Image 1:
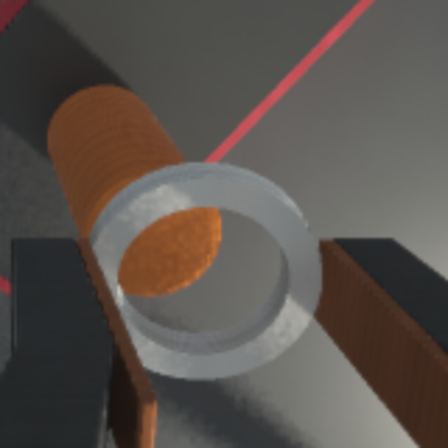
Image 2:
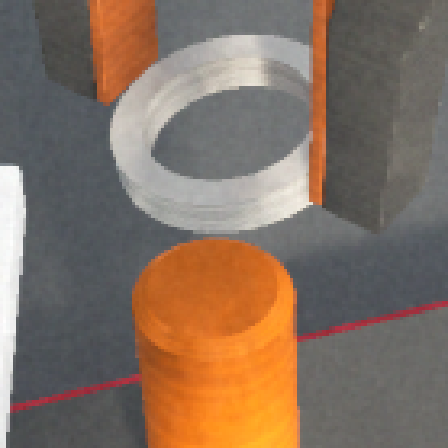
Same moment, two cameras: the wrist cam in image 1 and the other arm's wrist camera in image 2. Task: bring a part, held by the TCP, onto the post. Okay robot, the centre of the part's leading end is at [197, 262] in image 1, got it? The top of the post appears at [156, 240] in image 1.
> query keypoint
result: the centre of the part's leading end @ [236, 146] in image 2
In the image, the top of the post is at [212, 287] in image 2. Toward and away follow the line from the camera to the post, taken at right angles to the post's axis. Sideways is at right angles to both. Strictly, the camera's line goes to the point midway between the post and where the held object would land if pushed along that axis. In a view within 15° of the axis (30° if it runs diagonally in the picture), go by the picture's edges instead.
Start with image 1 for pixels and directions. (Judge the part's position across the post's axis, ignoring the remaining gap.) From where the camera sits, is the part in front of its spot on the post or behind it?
in front

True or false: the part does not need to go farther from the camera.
False

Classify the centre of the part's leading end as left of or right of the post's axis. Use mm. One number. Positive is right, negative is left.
3.3

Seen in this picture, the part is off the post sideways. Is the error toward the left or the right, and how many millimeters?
Toward the right, 3.3 mm

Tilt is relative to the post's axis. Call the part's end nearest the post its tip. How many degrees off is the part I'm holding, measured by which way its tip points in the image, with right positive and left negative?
8°
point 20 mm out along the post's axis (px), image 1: [190, 305]
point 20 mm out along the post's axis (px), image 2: [204, 175]
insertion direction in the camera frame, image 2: [0.03, 0.66, 0.75]
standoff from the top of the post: 19.8 mm
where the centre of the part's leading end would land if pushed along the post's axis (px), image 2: [242, 259]
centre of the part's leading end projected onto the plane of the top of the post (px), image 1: [162, 202]

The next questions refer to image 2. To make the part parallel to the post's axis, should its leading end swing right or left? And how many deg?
left, 8°

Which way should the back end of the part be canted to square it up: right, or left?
It should be canted right.
